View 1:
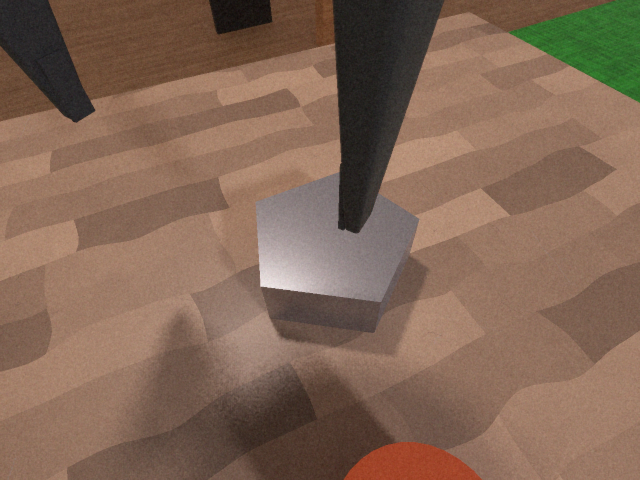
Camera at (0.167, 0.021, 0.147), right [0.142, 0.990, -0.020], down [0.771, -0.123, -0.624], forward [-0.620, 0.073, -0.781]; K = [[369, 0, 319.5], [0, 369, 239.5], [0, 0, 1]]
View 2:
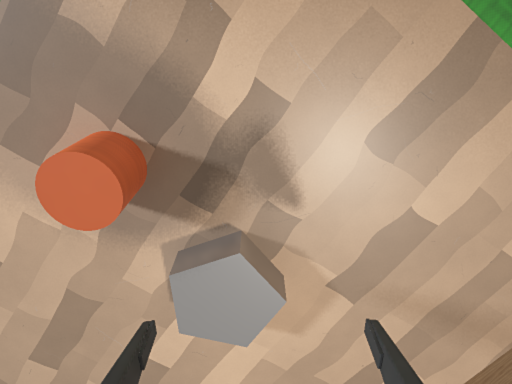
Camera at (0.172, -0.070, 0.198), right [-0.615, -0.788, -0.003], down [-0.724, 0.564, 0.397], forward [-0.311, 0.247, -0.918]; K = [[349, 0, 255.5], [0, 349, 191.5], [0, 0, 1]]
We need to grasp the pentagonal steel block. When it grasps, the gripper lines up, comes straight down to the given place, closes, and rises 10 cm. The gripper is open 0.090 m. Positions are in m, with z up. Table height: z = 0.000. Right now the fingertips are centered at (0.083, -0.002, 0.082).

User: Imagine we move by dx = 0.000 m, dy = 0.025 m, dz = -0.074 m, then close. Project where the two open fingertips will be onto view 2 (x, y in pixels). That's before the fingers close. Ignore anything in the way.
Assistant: (158, 258) and (298, 256)

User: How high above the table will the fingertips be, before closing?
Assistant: 0.008 m

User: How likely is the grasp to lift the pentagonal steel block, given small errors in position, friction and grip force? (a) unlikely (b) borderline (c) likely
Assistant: b

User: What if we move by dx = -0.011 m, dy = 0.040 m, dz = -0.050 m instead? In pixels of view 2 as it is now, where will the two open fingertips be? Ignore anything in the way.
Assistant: (143, 306) and (293, 305)

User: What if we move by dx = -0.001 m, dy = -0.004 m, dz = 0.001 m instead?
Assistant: (163, 325) and (374, 323)

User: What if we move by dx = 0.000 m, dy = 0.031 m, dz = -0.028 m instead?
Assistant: (128, 313) and (298, 312)

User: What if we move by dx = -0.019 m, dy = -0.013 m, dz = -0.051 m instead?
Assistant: (219, 268) and (376, 267)

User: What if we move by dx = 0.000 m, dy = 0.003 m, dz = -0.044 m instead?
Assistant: (174, 268) and (338, 267)

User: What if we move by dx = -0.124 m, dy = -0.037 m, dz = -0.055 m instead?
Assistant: (350, 350) and (486, 349)
